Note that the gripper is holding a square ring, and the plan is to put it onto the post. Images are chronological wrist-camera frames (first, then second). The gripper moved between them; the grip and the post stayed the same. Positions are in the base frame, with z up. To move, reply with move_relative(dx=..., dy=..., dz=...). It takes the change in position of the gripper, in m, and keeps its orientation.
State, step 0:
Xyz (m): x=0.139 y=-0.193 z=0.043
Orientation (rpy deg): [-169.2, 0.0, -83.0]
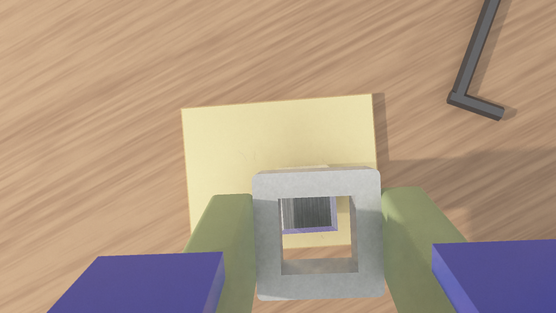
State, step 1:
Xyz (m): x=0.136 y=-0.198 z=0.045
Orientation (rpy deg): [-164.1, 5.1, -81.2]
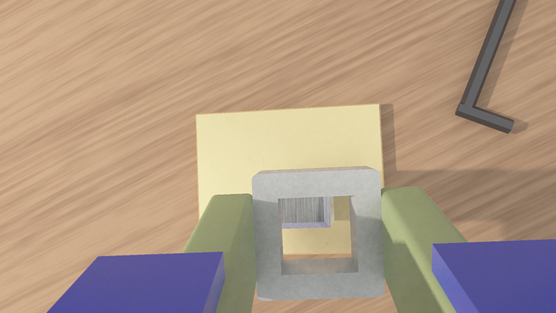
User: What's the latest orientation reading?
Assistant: [-164.1, 5.1, -81.2]
